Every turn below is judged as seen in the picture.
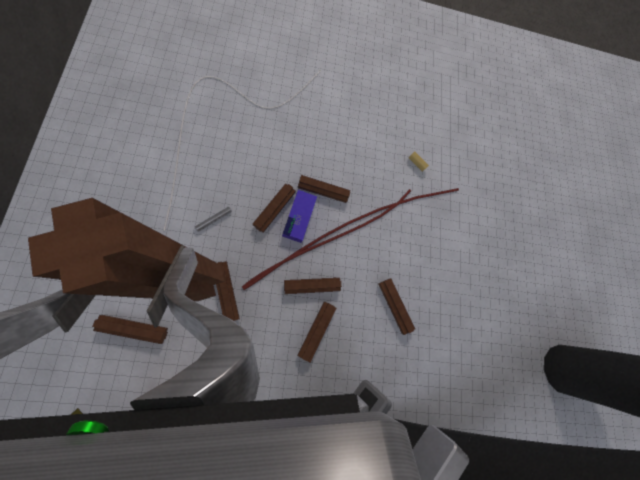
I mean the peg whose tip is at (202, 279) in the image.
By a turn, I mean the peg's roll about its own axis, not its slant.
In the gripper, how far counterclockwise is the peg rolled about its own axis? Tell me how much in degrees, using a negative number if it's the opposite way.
+15
